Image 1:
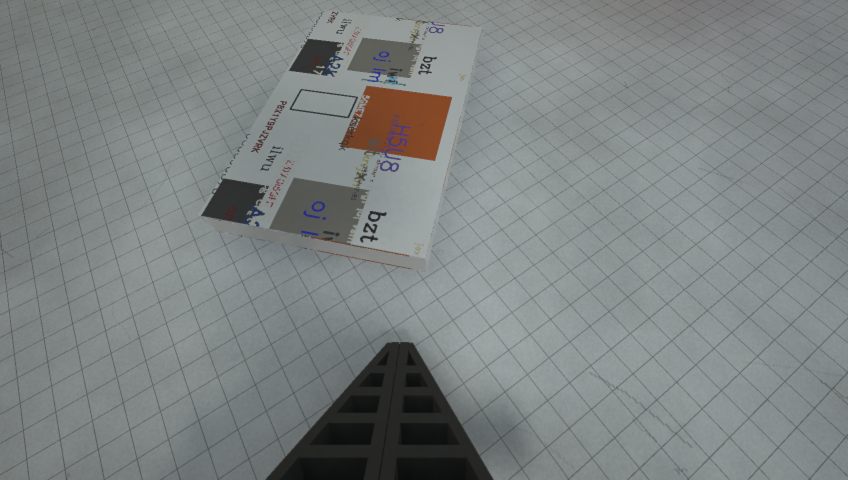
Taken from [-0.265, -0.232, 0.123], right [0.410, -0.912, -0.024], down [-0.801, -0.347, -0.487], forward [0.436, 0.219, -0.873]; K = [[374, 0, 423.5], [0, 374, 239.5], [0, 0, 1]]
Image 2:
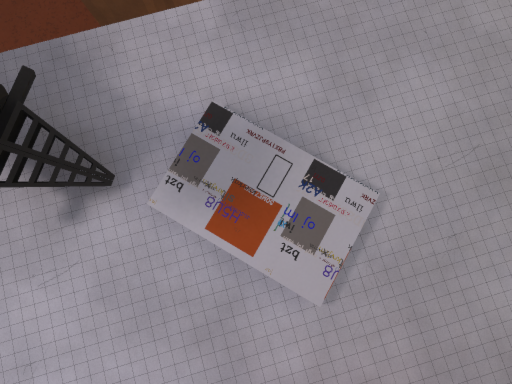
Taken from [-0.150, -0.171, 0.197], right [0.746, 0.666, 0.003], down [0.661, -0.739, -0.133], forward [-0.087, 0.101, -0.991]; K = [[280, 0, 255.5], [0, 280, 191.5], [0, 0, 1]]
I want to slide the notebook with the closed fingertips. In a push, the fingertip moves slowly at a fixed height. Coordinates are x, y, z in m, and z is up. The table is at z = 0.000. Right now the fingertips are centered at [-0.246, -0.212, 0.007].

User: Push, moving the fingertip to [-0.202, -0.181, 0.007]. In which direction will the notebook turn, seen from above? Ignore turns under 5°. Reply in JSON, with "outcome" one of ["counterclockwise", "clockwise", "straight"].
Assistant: {"outcome": "straight"}

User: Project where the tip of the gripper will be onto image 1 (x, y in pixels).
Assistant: [378, 209]

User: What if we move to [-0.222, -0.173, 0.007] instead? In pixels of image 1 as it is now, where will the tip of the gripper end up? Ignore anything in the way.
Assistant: [331, 245]
